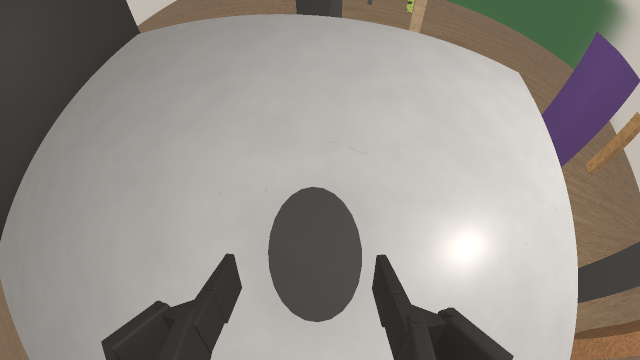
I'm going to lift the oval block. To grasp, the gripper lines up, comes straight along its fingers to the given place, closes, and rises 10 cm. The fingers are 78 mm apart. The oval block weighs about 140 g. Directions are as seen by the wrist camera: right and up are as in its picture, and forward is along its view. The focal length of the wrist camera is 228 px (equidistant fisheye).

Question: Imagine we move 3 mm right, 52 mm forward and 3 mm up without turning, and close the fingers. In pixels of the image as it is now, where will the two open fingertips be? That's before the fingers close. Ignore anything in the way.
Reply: [263, 243] and [363, 243]

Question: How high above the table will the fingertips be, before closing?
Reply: 13 mm

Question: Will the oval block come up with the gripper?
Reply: Yes

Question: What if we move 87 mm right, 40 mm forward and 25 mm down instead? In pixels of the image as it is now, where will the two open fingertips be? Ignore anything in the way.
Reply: [371, 282] and [457, 270]
